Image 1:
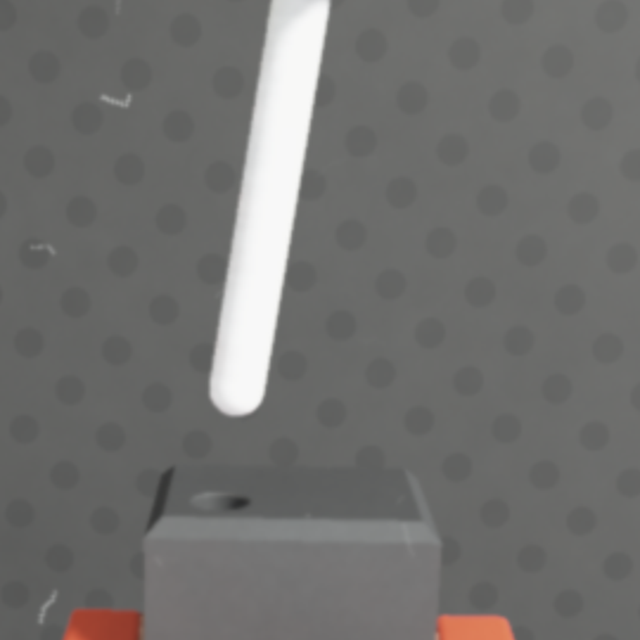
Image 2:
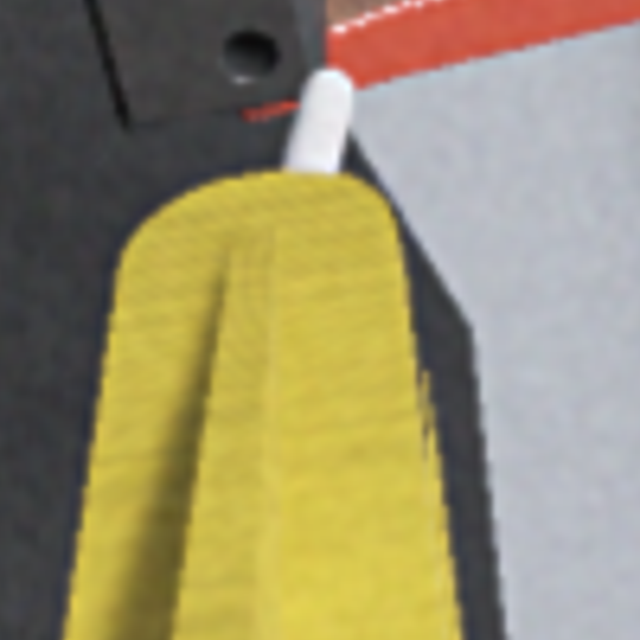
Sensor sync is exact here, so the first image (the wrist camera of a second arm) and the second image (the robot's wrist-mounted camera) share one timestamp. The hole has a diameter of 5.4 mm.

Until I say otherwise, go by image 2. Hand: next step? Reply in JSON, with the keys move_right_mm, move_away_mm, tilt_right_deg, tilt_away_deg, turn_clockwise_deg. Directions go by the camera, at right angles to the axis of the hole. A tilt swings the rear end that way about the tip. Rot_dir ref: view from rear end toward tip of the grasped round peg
{"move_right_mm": -7.5, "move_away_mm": 2.7, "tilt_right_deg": 7, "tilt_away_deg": 7, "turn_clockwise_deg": 0}
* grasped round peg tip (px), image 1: x=232, y=414
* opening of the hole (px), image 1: x=220, y=501
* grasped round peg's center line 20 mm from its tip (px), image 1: x=270, y=182
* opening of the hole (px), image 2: x=250, y=55
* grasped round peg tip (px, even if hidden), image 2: x=330, y=85
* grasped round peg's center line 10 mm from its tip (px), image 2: x=318, y=130
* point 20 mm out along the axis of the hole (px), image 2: x=247, y=167
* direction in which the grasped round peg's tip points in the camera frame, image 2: [0.13, -0.47, 0.87]
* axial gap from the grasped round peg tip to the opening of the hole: 10.5 mm
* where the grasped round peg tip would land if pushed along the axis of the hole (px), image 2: x=328, y=30
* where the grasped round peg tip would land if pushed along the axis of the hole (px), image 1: x=231, y=527
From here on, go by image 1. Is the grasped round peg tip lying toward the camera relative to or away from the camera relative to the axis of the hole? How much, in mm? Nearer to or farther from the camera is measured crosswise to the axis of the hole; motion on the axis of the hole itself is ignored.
toward, 7.9 mm
